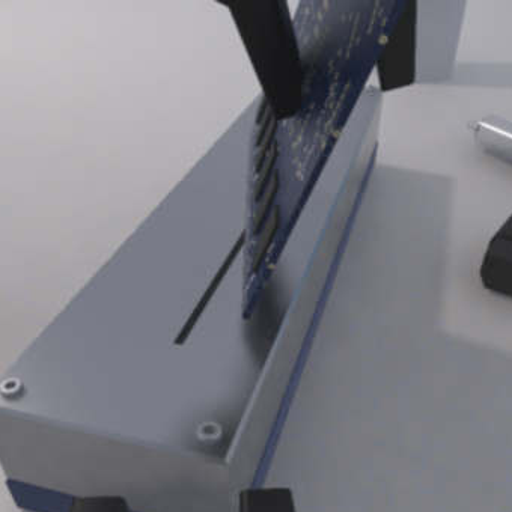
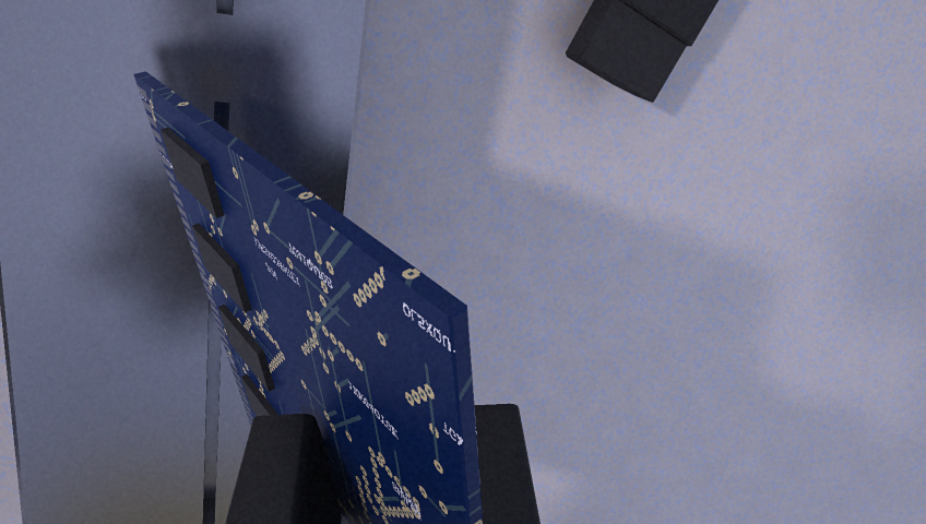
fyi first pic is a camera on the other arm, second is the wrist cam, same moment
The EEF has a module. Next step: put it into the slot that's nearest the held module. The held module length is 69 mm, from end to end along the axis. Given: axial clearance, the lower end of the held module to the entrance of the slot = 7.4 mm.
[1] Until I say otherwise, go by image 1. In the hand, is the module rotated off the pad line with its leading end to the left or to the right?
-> left

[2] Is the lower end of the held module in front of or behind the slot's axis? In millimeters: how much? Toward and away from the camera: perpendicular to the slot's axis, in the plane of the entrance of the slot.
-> 7.1 mm behind

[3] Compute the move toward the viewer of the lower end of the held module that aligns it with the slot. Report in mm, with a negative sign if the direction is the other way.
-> 7.1

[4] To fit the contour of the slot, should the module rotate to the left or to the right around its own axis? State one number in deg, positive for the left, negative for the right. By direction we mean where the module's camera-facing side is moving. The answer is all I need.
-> 16.9

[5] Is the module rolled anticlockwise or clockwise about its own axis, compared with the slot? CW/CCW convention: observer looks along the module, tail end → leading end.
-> anticlockwise

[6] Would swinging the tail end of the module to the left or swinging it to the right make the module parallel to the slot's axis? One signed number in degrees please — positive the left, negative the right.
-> 20.1

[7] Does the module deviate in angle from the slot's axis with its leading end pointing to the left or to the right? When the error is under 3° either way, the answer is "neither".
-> left

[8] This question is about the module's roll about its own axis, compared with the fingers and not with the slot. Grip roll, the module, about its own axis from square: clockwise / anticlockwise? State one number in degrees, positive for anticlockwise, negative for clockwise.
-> 1.7

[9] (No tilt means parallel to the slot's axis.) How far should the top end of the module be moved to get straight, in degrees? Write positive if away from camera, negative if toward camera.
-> +7.7°

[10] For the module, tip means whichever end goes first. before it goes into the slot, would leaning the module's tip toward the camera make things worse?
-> no

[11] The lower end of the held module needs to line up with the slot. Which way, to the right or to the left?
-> left

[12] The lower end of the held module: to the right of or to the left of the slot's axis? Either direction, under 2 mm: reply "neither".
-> right

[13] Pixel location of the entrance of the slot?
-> (236, 248)

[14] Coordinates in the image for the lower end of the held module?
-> (248, 211)

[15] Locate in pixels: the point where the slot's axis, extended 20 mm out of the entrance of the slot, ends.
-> (234, 179)

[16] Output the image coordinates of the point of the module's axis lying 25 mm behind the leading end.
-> (282, 130)

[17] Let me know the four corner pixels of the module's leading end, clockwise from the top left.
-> (248, 138), (253, 140), (247, 314), (241, 312)

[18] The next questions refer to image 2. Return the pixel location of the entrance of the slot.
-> (214, 342)

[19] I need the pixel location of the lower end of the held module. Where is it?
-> (222, 324)

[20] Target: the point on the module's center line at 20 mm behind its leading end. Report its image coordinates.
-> (273, 388)

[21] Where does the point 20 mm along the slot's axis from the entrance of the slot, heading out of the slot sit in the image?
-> (212, 409)

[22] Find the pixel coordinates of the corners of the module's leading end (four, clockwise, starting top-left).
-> (138, 88), (150, 85), (277, 481), (270, 485)

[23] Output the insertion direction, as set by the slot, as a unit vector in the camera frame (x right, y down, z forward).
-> [-0.30, -0.41, 0.86]

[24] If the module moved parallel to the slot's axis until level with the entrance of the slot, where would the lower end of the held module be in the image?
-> (222, 303)

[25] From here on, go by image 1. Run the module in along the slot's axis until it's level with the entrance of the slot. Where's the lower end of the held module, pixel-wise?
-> (248, 235)
